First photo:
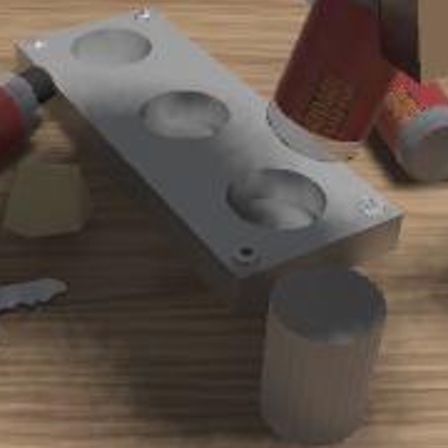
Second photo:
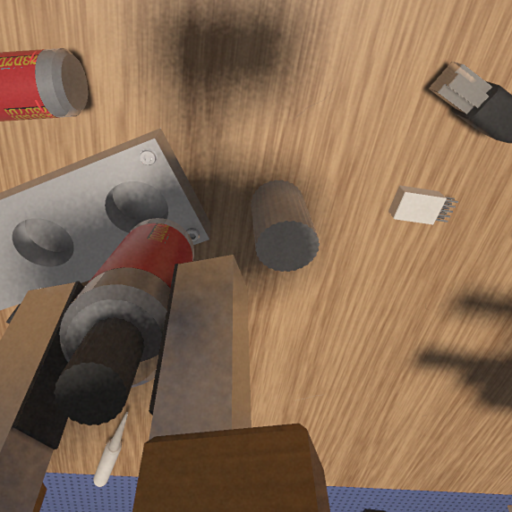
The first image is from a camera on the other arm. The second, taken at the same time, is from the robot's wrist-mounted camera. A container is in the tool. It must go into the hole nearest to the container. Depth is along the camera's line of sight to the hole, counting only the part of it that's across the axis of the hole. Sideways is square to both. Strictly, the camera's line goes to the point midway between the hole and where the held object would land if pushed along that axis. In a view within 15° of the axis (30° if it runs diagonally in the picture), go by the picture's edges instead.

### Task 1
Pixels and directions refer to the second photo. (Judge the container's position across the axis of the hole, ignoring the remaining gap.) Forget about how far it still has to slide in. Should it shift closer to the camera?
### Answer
No
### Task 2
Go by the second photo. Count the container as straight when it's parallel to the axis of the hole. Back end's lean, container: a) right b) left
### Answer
b
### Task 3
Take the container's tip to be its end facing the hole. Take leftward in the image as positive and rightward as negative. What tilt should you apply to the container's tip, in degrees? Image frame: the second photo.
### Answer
5°
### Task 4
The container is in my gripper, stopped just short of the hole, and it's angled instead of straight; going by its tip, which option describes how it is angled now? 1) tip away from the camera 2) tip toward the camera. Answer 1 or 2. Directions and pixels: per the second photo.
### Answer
1
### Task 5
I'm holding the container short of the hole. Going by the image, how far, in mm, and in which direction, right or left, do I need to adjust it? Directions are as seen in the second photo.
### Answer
13 mm, left
